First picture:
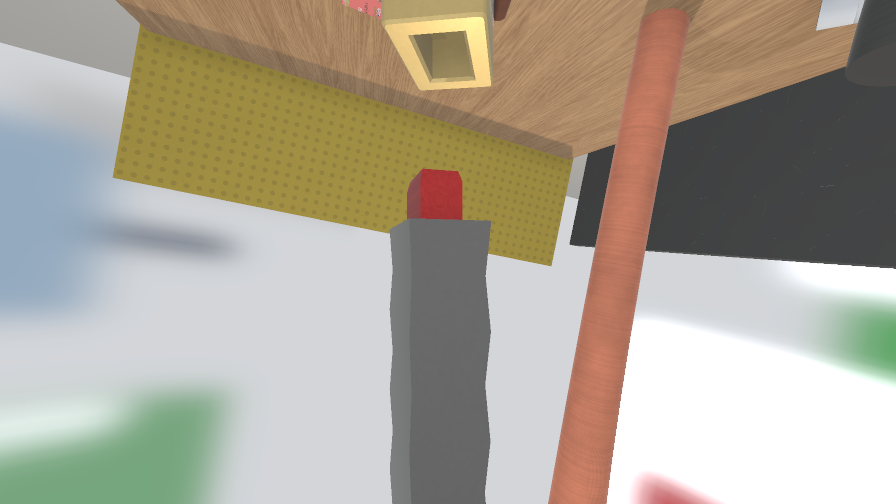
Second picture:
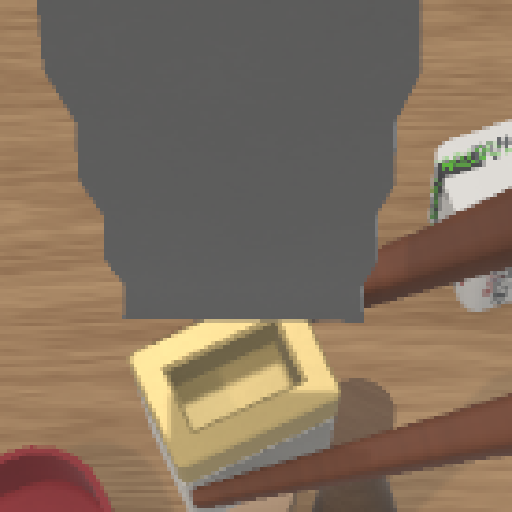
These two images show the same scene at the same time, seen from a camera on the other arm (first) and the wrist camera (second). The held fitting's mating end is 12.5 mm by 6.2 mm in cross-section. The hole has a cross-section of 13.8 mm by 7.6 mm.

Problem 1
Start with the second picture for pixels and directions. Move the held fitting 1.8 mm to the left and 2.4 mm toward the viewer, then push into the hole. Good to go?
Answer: No. Turn the held fitting 25° anticlockwise, as seen from its back end. Then make that move, and guide it straight in.
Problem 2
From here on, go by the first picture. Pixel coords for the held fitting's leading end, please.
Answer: (432, 177)
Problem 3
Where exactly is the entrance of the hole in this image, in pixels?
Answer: (445, 60)
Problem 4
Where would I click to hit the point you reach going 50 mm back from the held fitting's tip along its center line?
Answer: (431, 484)
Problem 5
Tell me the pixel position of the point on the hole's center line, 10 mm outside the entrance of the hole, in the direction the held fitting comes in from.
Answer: (445, 120)
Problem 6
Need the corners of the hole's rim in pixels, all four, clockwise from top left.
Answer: (412, 37), (462, 33), (472, 79), (432, 81)
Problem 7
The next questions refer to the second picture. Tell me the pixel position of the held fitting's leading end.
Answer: (245, 291)
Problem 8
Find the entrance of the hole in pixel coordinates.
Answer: (234, 374)
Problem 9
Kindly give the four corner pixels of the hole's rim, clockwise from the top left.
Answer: (166, 369), (274, 320), (302, 379), (193, 428)
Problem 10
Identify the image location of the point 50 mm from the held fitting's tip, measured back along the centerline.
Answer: (233, 8)
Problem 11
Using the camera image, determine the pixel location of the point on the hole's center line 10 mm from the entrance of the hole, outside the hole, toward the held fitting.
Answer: (231, 347)
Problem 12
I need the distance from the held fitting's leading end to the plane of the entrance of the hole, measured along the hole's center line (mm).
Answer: 19.9 mm
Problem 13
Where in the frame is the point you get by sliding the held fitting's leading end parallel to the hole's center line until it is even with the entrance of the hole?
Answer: (248, 352)
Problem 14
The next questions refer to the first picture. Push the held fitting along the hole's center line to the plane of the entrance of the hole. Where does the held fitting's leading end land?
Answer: (432, 52)
